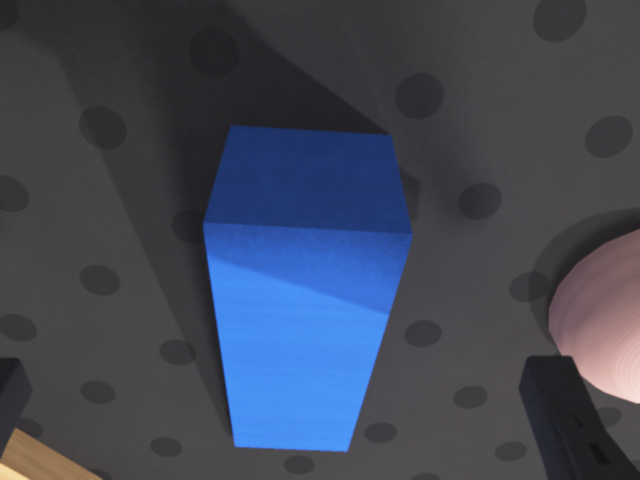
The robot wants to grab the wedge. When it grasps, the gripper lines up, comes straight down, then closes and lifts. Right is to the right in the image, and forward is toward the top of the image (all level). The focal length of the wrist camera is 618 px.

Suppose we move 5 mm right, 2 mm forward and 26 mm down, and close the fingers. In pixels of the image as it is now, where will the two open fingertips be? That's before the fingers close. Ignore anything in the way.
(89, 286) and (515, 285)

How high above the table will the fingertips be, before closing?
7 mm

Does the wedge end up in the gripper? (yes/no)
yes

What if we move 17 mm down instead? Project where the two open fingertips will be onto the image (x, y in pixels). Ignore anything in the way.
(58, 316) and (500, 315)

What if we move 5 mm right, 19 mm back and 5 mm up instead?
(66, 454) and (533, 453)

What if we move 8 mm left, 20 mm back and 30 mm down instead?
(62, 341) and (446, 340)

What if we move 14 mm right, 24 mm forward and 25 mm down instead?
(110, 209) and (577, 207)

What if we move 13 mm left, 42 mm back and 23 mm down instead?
(56, 418) and (423, 417)
